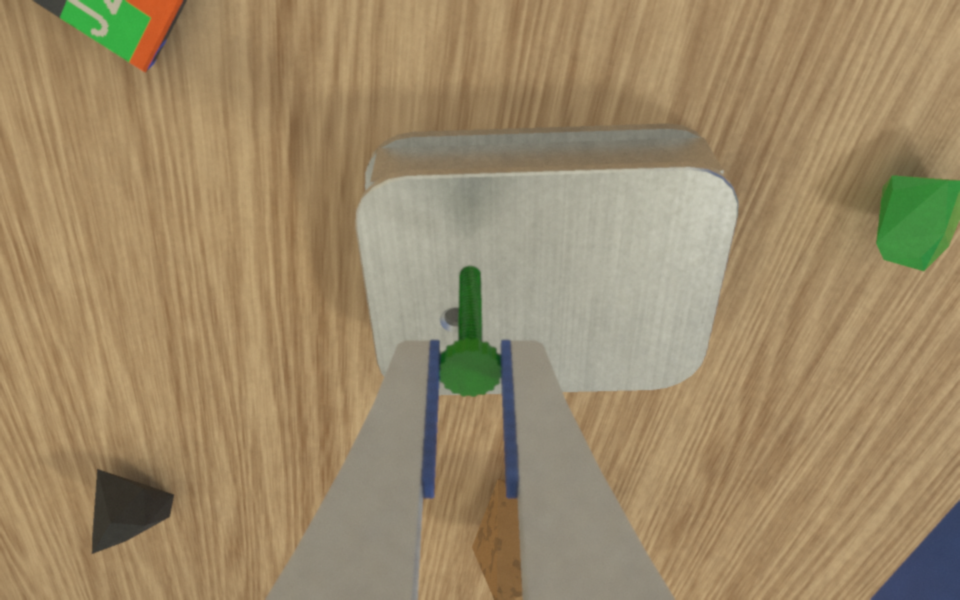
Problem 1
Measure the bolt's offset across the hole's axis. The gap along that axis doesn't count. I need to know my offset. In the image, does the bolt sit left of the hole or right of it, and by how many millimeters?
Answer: Right of it, 2.5 mm
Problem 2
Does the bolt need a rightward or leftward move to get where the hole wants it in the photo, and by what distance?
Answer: Leftward, 2.5 mm
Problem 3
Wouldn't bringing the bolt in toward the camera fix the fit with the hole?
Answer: No
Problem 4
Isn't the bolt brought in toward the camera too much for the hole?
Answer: Yes
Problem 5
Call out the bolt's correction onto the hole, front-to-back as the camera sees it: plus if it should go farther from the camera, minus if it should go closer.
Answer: +17.9 mm
